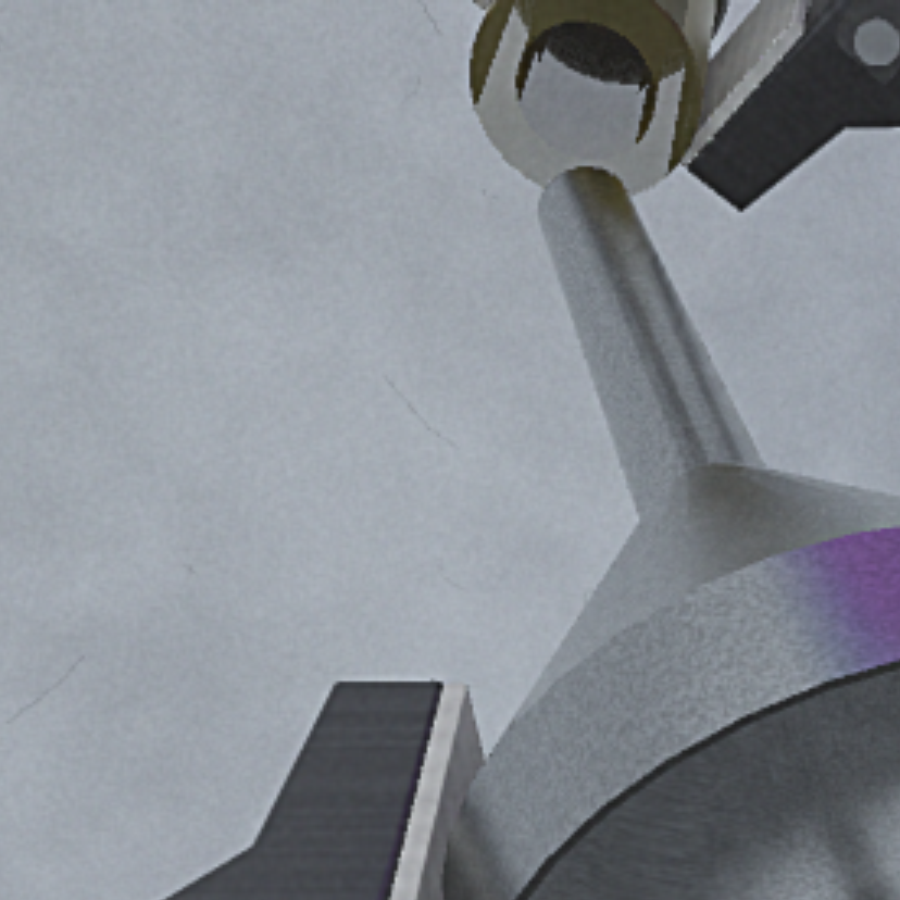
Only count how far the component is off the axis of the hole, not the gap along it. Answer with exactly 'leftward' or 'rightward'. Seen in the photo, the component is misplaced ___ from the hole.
rightward
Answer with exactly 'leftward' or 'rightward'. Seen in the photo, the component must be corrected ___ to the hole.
leftward
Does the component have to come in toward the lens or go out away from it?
in
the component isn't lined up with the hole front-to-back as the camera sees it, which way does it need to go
forward, toward the camera
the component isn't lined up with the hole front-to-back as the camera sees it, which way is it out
back, away from the camera
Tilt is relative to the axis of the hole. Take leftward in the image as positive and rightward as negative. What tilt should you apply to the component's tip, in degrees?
-20°
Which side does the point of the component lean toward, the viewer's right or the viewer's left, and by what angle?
The viewer's left, 20°
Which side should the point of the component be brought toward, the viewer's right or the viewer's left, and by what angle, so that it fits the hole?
The viewer's right, 20°
